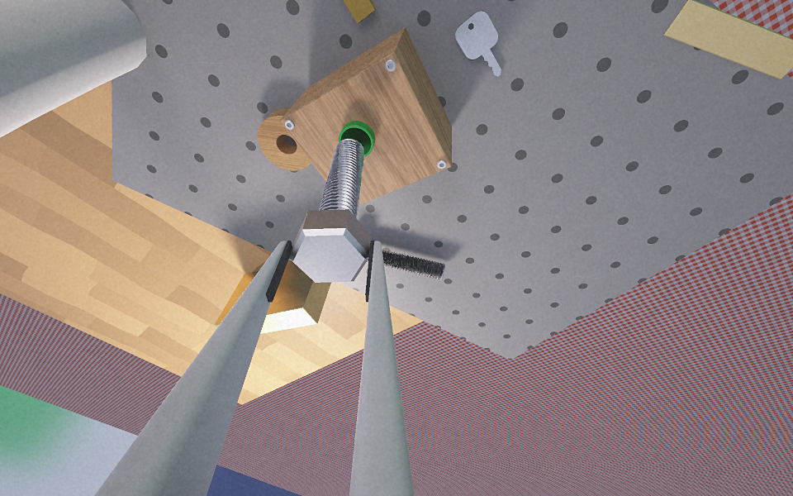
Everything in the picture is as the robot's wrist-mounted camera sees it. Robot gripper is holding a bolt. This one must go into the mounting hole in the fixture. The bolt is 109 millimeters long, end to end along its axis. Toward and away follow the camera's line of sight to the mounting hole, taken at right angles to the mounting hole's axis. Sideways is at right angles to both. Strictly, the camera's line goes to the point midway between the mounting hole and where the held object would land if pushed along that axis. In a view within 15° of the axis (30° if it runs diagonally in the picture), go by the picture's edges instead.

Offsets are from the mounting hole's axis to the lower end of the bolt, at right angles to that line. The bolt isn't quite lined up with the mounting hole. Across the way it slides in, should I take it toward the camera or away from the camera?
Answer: toward
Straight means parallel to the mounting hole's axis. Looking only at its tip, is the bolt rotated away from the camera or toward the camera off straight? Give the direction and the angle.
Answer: Away from the camera, 5.4°
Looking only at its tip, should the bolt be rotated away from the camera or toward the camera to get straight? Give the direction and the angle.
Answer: Toward the camera, 5.4°
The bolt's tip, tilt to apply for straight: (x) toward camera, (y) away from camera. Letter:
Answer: x
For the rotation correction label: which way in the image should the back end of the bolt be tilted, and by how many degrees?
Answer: Left, 5.6°
